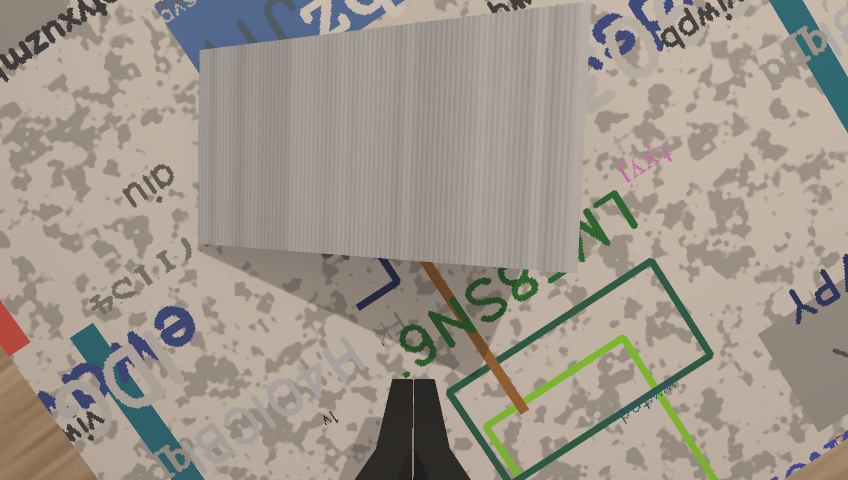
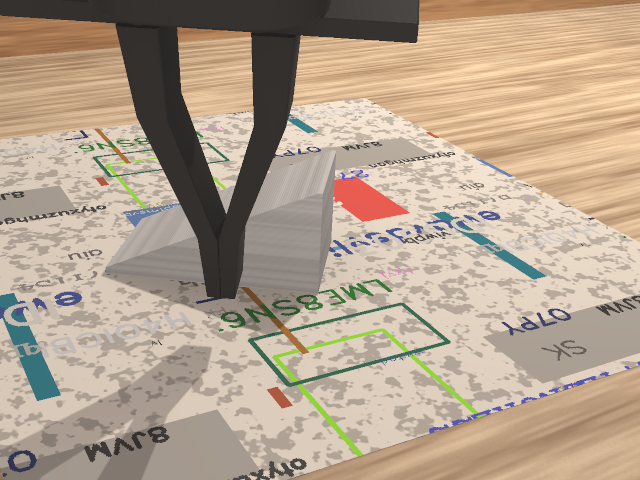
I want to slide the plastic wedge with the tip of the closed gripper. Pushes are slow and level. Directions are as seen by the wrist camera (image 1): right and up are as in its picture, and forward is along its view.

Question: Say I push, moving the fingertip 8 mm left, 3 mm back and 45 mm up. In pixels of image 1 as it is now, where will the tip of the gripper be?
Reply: [380, 224]

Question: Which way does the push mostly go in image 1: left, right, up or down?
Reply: up

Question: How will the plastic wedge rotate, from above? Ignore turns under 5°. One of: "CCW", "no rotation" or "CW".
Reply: CW
